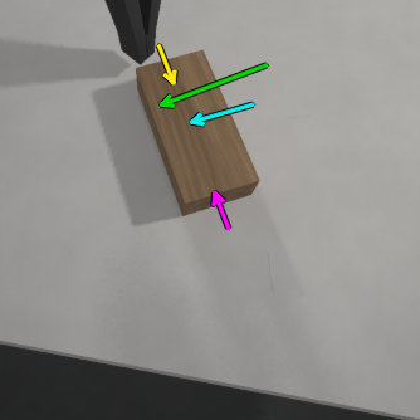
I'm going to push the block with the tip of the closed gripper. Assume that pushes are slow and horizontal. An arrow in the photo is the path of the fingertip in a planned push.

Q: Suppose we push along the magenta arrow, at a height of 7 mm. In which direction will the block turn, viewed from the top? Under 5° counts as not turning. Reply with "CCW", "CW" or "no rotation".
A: no rotation

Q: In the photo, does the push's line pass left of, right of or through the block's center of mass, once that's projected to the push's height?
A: Through it

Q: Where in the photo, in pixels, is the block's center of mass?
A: (193, 131)

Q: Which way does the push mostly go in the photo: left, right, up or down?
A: up

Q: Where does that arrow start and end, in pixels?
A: From (228, 227) to (214, 193)
